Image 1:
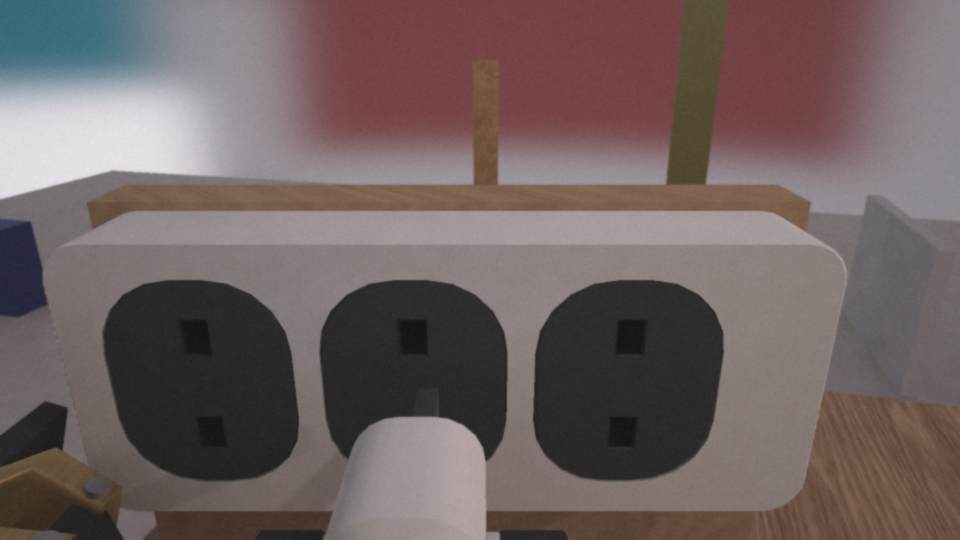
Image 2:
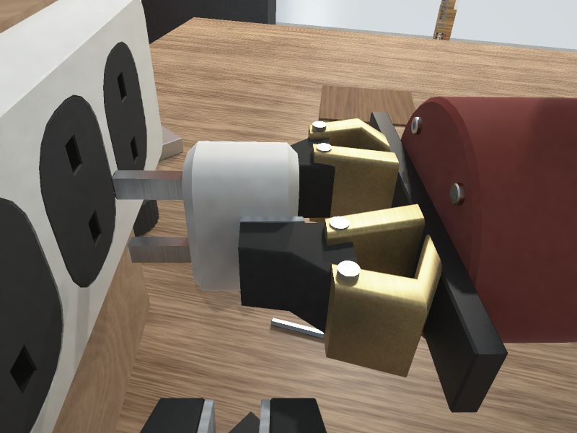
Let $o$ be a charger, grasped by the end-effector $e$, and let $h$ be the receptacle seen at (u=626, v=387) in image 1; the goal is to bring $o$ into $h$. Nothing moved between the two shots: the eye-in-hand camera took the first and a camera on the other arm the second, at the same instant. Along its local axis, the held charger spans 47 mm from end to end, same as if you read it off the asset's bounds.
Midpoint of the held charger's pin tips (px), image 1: (430, 449)
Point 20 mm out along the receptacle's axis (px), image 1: (650, 446)
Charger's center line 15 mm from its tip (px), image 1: (423, 500)
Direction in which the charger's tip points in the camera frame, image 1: [0.00, -0.35, 0.94]
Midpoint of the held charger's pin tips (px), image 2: (122, 219)
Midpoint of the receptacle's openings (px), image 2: (128, 120)
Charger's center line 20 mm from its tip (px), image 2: (197, 219)
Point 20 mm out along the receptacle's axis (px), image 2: (190, 121)
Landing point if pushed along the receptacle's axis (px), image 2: (98, 218)
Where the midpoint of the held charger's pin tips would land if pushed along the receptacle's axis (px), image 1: (432, 430)
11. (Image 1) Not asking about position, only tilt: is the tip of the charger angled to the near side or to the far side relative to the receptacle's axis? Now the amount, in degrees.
0.0°
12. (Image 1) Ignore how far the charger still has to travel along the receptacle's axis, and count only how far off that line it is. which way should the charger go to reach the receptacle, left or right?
right
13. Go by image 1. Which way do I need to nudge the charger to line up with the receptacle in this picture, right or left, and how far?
Right, 41 mm
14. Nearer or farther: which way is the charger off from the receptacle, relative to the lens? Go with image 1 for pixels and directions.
Farther
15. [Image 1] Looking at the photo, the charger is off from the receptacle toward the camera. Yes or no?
No
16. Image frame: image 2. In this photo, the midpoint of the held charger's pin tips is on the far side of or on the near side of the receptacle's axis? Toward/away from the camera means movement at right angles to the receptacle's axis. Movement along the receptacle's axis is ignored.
Near side
